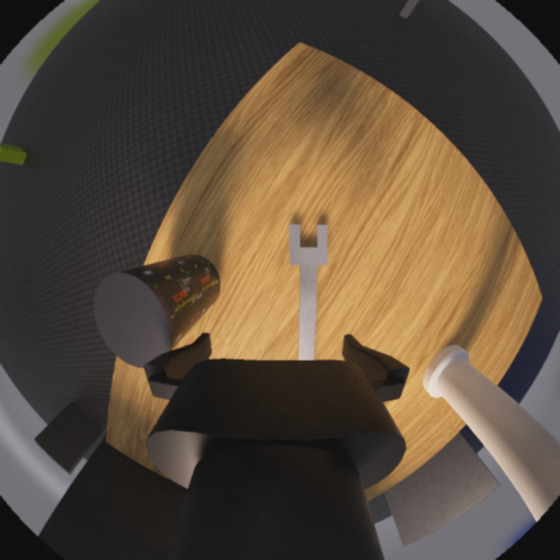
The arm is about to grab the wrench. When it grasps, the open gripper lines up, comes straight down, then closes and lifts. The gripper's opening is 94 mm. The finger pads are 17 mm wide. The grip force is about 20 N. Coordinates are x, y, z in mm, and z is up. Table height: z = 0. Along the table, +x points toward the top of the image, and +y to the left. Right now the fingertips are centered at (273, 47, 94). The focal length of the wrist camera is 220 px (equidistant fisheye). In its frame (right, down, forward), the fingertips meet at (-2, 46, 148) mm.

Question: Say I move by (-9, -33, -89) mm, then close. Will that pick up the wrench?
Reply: Yes

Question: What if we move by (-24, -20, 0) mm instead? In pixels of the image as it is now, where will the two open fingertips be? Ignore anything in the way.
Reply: (240, 372) and (363, 369)

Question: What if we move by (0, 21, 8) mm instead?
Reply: (180, 346) and (315, 352)

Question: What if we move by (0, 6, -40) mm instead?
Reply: (217, 322) and (323, 324)

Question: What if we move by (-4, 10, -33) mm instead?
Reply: (210, 329) and (320, 331)
